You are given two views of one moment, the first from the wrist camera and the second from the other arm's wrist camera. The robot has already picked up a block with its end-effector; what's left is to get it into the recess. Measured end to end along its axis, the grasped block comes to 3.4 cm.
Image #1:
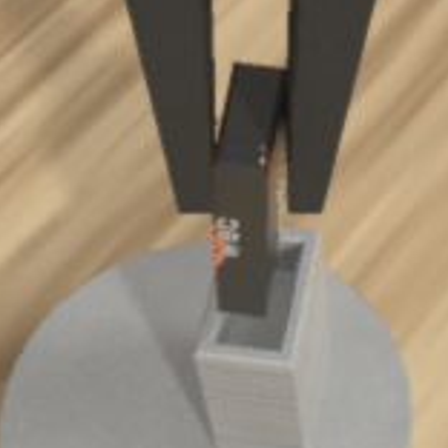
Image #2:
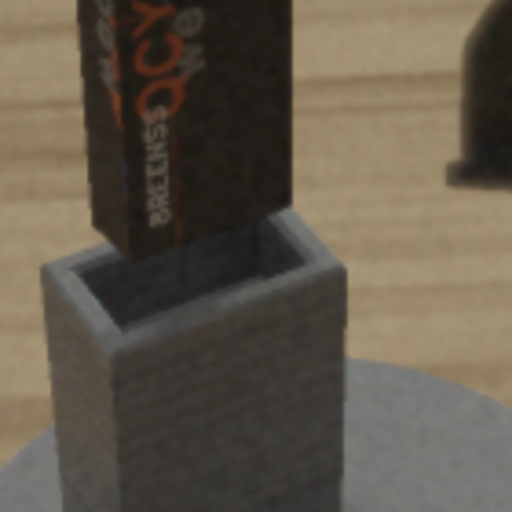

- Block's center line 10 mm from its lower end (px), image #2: (188, 114)
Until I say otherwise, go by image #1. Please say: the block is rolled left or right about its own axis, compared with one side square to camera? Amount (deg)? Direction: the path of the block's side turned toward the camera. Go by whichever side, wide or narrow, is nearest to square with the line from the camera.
9° left
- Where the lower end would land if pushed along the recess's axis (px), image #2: (194, 270)
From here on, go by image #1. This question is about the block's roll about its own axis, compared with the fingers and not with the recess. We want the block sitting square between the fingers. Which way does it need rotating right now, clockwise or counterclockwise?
It needs rotating counterclockwise, by 9°.
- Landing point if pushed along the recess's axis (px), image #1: (253, 287)
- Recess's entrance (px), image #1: (258, 289)
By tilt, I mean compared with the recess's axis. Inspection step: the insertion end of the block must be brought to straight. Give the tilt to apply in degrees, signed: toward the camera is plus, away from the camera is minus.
5°
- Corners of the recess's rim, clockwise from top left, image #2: (76, 269), (259, 202), (309, 259), (122, 329)
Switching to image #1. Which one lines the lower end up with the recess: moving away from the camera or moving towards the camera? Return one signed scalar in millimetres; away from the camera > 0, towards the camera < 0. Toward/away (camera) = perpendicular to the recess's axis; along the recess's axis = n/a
-0.5
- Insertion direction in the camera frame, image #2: [0.03, 0.63, 0.78]
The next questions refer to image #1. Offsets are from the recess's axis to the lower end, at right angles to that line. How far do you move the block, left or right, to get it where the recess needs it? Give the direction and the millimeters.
0.6 mm right
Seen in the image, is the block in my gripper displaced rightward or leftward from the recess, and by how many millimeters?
Leftward, 0.6 mm
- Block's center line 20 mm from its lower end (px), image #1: (250, 183)
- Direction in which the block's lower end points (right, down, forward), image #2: [0.03, 0.71, 0.70]
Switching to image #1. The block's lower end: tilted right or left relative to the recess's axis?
Left
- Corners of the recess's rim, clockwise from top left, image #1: (240, 234), (301, 240), (278, 348), (214, 340)
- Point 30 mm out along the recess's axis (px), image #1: (236, 149)
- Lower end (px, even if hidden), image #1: (250, 267)
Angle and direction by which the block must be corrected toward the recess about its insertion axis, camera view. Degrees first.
2° clockwise
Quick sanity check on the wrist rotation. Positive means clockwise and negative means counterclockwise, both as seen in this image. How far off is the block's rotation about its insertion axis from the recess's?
-2°
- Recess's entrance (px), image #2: (192, 264)
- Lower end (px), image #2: (192, 223)
